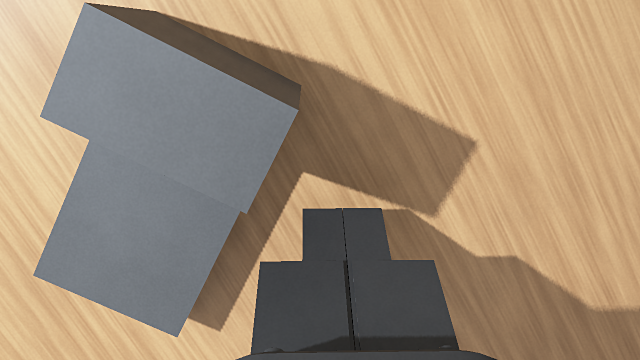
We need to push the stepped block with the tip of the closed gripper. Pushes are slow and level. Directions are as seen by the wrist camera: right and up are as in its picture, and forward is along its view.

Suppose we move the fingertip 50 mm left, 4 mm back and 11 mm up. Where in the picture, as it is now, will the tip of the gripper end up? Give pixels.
[177, 190]

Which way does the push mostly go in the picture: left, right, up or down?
left

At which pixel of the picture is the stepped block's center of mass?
[176, 145]

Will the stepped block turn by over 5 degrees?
Yes
